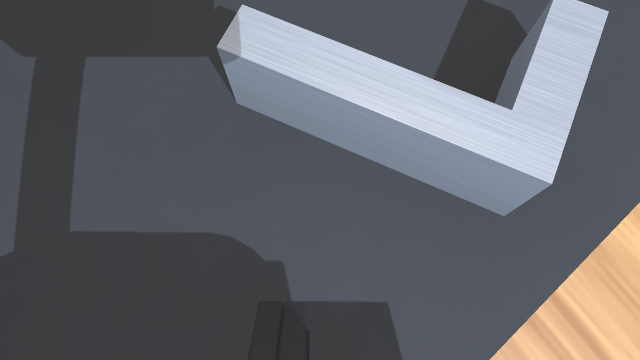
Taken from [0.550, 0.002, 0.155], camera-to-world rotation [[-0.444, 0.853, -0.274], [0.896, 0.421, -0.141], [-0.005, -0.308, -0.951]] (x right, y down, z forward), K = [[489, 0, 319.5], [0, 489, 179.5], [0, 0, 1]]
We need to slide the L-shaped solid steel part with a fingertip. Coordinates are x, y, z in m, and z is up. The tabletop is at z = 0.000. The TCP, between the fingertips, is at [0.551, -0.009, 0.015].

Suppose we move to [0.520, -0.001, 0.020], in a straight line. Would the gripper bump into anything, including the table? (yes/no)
no
